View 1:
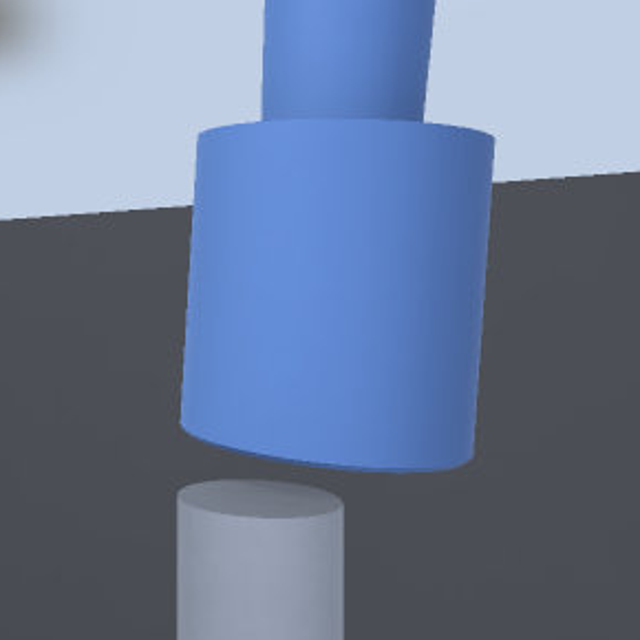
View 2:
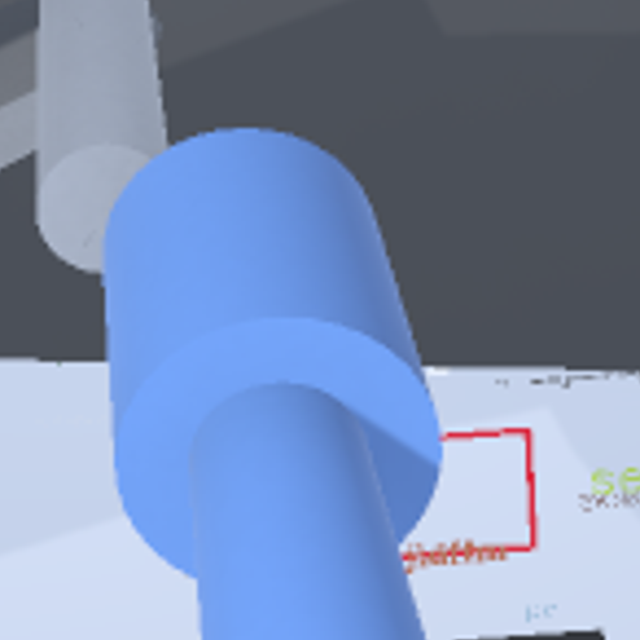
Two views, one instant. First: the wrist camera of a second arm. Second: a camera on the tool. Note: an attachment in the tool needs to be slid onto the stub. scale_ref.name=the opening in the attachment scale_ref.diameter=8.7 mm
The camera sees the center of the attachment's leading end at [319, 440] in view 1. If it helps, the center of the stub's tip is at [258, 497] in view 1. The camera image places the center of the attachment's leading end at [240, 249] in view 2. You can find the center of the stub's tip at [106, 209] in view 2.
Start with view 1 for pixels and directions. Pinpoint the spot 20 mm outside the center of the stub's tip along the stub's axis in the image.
[256, 99]
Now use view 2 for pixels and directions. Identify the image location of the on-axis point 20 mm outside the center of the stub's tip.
[120, 428]
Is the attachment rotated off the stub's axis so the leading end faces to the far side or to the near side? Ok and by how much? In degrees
3.7 degrees to the near side
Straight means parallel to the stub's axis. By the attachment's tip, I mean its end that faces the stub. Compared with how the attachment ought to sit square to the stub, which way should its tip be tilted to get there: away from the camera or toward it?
Away from the camera
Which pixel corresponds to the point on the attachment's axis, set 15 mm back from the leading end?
[273, 431]
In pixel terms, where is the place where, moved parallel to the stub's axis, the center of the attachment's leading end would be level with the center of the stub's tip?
[236, 232]
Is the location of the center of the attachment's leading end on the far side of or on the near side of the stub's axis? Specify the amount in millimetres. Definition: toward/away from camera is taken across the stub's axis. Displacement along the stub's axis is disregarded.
2.5 mm to the far side
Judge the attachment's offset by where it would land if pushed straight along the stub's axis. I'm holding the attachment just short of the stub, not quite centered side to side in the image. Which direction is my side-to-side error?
Rightward.
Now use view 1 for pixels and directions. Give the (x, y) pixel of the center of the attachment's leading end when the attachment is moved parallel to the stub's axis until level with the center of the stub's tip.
[319, 471]
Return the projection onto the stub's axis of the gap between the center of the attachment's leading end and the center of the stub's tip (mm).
1.8
